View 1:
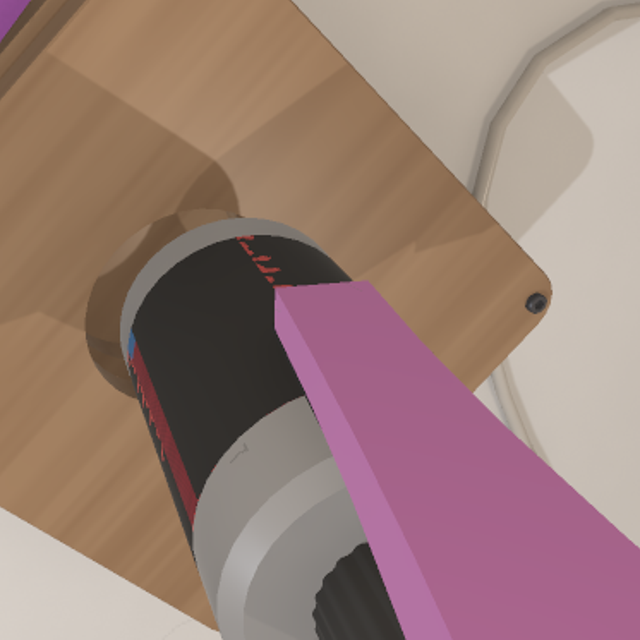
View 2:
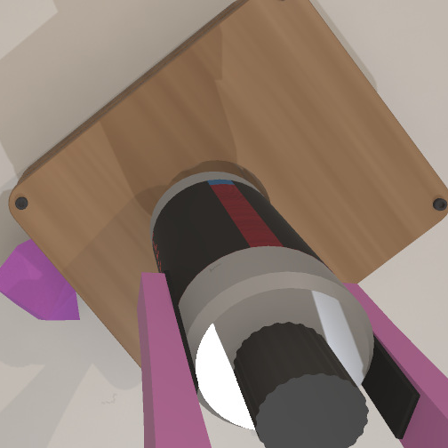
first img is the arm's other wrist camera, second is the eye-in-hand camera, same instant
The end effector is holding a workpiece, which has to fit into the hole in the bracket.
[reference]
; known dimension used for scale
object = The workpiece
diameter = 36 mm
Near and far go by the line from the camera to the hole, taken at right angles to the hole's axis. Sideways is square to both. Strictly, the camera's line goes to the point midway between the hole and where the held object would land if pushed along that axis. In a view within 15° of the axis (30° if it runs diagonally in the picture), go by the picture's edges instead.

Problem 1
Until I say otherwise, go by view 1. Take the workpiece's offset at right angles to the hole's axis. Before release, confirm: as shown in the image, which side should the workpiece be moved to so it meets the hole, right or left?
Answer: Left
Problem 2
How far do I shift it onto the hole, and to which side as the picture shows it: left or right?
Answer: 4.2 mm to the left
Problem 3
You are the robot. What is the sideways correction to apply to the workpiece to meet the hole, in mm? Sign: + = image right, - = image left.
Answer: -4.2 mm
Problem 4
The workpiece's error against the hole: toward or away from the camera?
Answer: Toward
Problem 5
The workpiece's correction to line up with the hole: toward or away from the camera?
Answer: Away
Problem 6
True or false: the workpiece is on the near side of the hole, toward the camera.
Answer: True
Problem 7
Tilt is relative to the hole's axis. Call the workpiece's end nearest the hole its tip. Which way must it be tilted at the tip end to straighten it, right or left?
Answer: left
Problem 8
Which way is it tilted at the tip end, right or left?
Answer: right
